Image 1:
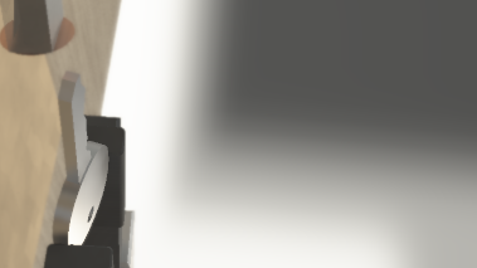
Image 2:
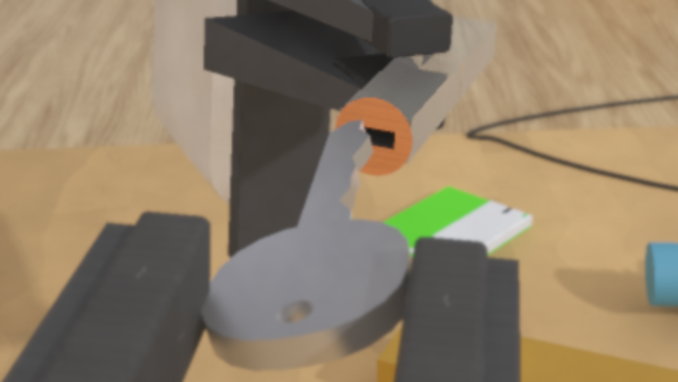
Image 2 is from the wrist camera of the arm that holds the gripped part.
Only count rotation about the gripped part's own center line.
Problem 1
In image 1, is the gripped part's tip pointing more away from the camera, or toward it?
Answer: toward

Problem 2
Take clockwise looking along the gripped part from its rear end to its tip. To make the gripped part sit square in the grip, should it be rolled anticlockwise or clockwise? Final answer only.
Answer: clockwise

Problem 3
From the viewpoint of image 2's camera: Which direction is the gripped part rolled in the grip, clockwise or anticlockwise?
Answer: anticlockwise
